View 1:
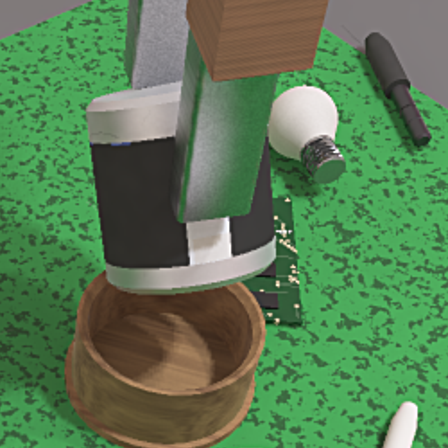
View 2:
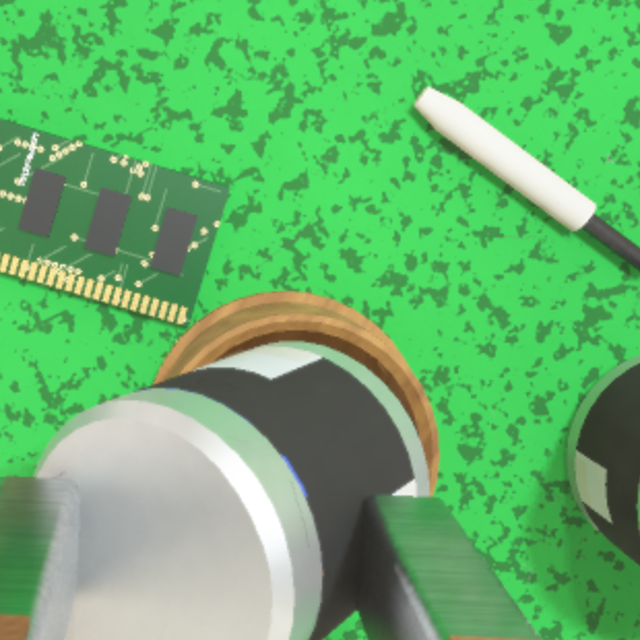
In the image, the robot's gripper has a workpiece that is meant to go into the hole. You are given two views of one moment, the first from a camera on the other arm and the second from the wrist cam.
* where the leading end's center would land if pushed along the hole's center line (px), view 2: (297, 444)
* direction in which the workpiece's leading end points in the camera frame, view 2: [0.56, -0.14, 0.82]
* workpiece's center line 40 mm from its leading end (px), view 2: (177, 545)
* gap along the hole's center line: 19.1 mm
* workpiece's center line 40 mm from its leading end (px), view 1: (175, 121)

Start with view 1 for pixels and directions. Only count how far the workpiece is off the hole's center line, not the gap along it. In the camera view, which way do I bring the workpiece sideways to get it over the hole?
To the left
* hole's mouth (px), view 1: (170, 321)
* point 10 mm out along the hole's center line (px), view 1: (176, 296)
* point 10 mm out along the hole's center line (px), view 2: (302, 469)

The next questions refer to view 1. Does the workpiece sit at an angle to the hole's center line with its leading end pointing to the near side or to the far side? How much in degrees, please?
near side, 30°

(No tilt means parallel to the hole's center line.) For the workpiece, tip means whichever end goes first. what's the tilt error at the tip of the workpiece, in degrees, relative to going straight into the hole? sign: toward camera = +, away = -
+30°

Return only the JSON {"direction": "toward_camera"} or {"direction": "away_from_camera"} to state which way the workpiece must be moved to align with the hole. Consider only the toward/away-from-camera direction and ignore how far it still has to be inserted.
{"direction": "toward_camera"}

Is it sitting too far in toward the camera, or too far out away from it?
Too far out away from it
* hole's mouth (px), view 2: (296, 456)
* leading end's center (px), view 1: (190, 272)
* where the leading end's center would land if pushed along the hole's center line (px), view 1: (179, 320)
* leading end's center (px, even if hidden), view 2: (309, 469)

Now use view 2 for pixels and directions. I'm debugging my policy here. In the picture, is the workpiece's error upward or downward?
Upward

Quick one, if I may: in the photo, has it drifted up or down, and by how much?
Up, 2.4 mm

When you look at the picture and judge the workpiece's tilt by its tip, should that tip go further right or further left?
The tip should go further left.

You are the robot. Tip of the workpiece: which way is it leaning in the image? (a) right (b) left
a
